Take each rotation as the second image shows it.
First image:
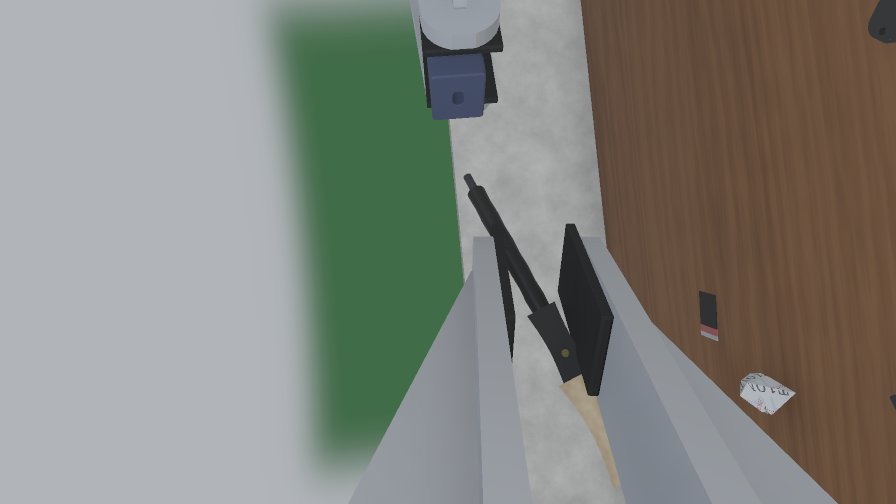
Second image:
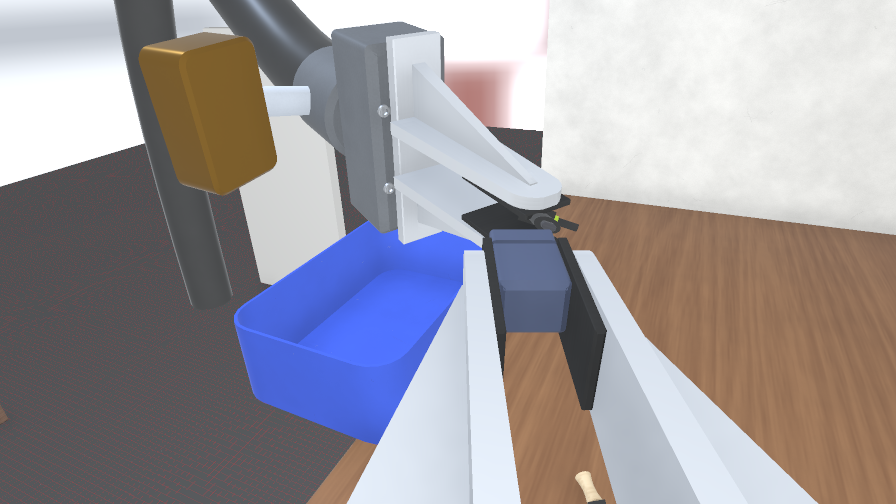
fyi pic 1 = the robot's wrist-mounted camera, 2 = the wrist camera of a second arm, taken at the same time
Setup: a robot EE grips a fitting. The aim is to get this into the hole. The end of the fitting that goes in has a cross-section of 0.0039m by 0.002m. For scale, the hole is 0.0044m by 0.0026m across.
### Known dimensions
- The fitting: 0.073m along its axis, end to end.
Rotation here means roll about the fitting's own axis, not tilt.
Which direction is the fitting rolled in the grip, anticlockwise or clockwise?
clockwise
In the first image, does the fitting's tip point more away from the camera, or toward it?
away
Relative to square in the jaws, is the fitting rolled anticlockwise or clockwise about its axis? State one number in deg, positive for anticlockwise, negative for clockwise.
-16
